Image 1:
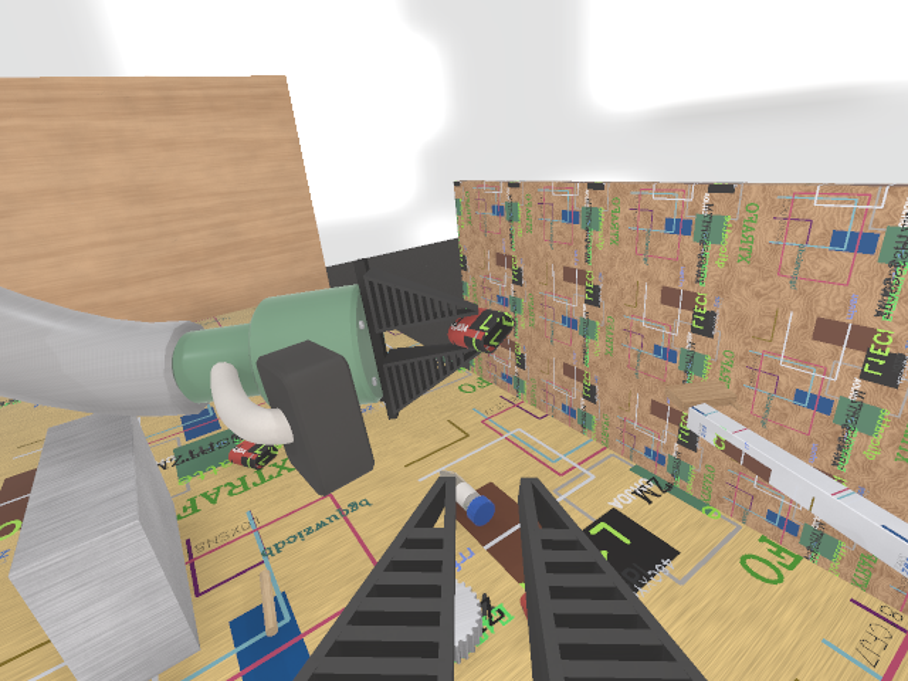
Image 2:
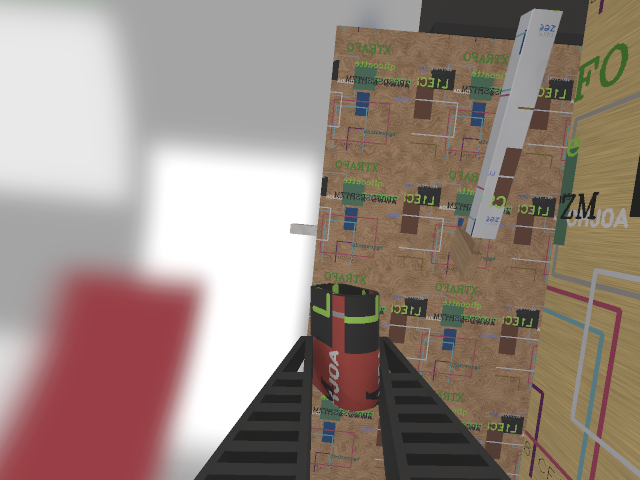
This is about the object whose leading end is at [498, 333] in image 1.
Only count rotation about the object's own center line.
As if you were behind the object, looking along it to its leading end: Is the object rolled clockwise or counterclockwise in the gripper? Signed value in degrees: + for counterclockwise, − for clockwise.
-27
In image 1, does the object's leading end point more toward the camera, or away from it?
Toward
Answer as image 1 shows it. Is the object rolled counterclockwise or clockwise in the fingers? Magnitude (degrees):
27° counterclockwise
